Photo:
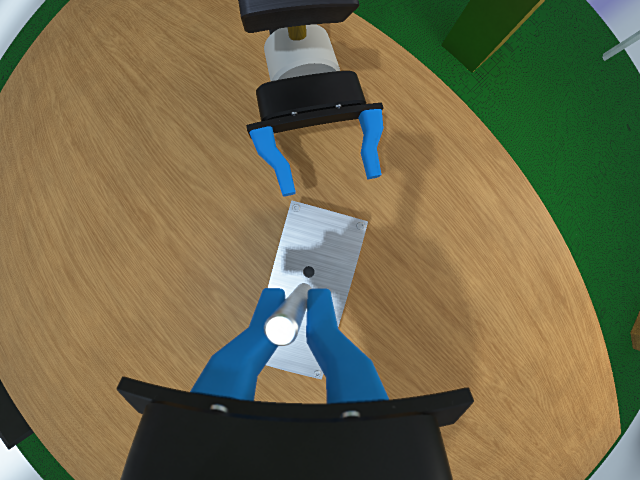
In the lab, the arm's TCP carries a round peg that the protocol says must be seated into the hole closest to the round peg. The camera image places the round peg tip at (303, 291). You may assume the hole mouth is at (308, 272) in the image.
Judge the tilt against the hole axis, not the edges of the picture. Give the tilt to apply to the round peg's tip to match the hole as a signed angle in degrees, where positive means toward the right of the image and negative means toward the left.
-2°
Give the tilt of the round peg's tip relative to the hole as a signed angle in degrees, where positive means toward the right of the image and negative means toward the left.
+2°
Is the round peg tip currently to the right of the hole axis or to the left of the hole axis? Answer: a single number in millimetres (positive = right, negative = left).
-1
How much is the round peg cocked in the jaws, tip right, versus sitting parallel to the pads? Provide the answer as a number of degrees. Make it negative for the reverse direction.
2
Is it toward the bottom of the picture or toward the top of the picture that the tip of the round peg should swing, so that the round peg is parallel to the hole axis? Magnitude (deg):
3° up
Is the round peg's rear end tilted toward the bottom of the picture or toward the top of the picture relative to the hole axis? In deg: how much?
3° up
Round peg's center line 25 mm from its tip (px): (300, 297)
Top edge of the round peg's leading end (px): (303, 284)
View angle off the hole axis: 7°
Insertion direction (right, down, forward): [-0.01, 0.00, 1.00]
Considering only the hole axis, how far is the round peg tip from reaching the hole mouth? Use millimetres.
Hard to tell when looking along the axis: about 64 to 87 mm. A look from the side would settle it.
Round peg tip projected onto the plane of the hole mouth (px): (307, 275)
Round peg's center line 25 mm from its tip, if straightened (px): (301, 300)
